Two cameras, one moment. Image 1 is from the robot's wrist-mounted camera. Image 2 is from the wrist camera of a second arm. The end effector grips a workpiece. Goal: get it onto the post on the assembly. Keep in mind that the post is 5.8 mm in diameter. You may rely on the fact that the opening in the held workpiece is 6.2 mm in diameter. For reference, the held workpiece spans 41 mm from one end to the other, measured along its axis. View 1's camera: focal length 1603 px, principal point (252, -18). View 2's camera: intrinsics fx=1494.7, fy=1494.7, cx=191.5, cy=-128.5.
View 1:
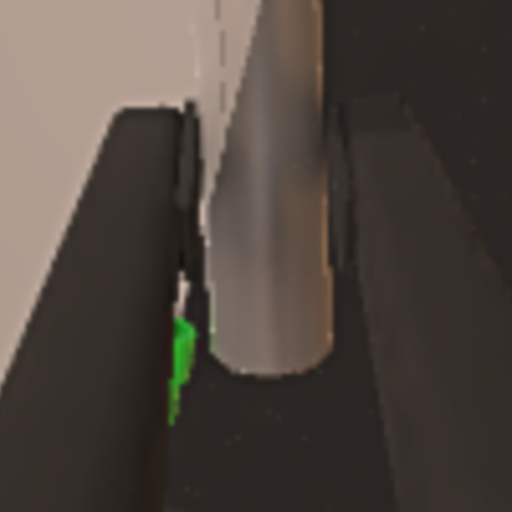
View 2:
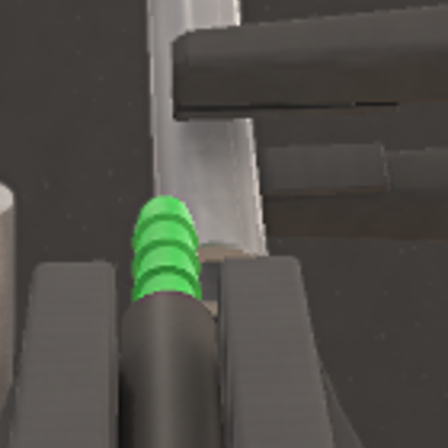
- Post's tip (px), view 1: (172, 327)
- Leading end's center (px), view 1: (272, 347)
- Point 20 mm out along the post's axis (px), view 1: (237, 130)
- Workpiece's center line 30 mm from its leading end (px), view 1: (256, 21)
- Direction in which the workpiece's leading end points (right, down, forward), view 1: [0.05, 0.96, 0.26]
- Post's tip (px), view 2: (164, 218)
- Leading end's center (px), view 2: (214, 281)
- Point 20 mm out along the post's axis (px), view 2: (162, 125)
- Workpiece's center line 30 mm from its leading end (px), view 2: (197, 65)
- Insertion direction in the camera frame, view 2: [0.03, 0.26, -0.96]
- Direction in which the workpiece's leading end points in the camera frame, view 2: [0.05, 0.58, -0.81]
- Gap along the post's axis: 3 mm
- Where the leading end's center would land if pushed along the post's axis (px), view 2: (215, 299)
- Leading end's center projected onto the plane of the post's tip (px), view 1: (261, 377)
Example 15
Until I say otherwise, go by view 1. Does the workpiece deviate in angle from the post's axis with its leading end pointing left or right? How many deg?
Right, 20.0°
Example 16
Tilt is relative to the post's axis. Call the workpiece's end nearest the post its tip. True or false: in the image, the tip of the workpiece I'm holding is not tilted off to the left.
True
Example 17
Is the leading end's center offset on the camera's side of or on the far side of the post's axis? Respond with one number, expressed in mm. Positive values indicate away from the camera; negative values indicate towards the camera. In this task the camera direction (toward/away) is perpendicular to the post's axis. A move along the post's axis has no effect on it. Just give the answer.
-3
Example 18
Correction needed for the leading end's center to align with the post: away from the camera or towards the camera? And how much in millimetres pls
Away, 3 mm
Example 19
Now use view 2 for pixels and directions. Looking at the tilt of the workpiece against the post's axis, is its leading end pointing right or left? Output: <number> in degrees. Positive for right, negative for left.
+0.2
